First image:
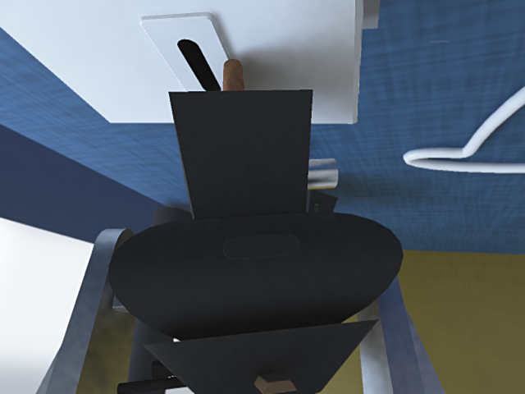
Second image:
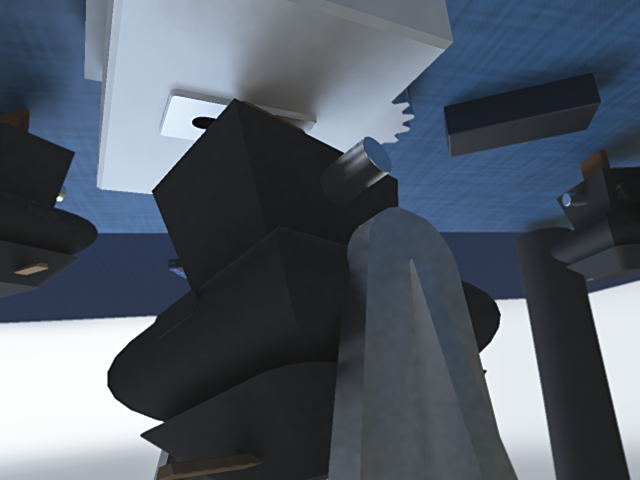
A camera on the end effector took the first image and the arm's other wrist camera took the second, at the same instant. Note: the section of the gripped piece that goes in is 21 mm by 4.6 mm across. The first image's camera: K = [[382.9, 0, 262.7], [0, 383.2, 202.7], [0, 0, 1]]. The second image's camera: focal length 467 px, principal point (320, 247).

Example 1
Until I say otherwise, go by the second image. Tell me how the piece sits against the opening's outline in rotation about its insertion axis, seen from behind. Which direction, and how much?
Clockwise, 19 degrees
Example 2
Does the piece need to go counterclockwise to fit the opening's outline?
Yes
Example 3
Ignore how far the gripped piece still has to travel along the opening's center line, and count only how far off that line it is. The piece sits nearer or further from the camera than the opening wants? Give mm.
Nearer, 4 mm.
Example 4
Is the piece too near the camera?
Yes
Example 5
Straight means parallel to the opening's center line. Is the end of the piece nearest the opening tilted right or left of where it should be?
left
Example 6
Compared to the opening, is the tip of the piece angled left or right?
Left.
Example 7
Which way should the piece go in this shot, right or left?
It should go left.
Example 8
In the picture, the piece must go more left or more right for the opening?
More left
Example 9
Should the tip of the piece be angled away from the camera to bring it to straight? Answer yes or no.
no
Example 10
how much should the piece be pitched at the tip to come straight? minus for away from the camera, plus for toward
+12°
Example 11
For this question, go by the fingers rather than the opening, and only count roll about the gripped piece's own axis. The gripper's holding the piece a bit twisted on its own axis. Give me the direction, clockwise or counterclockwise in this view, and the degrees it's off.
Clockwise, 9°
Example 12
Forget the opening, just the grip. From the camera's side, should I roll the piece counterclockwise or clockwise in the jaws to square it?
counterclockwise
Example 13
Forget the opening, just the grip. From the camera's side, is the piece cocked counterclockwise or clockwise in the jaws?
clockwise
